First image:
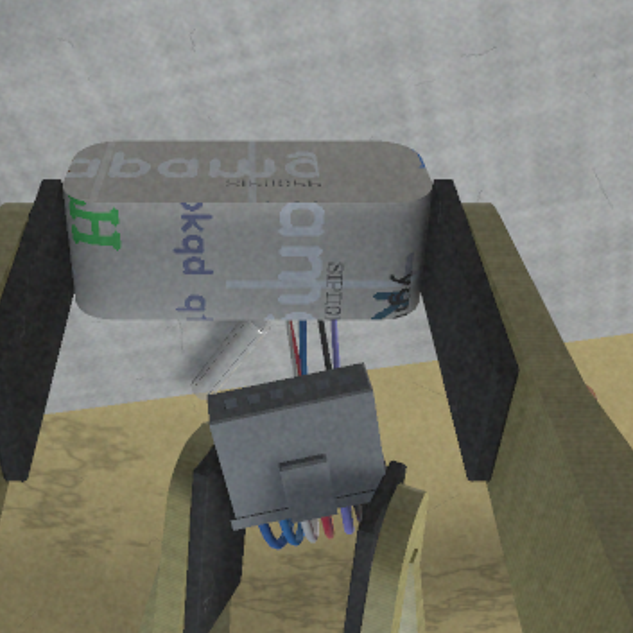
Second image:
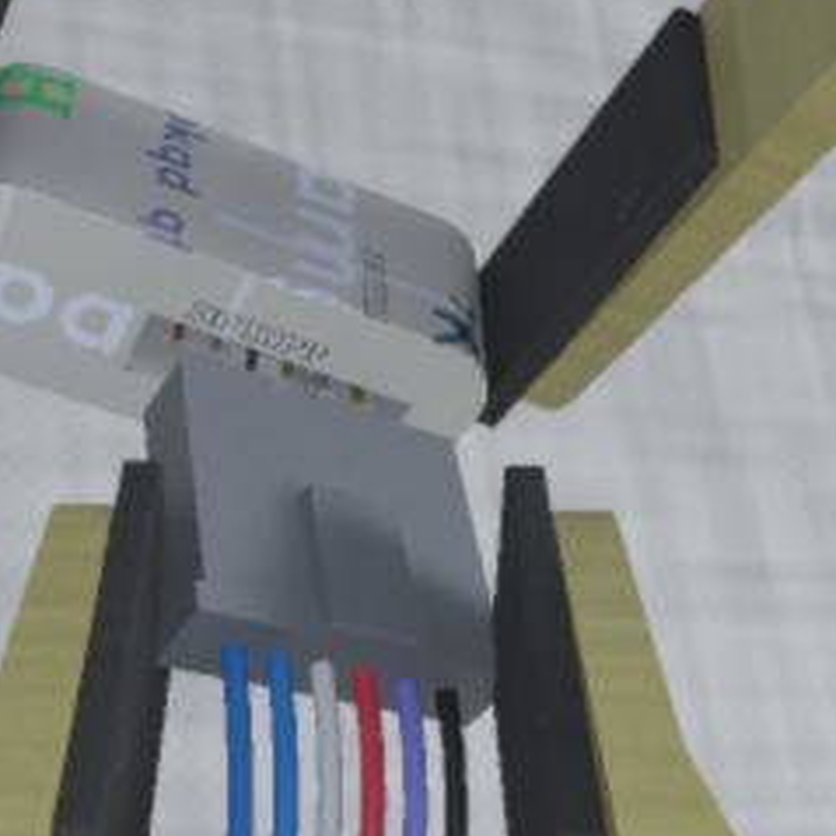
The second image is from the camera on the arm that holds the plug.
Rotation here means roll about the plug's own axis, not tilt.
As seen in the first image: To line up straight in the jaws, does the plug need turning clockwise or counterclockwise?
clockwise
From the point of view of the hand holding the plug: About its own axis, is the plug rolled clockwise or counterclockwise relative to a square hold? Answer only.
clockwise
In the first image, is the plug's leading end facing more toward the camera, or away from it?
toward
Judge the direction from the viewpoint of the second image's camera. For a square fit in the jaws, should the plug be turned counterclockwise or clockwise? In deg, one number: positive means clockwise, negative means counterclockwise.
-30
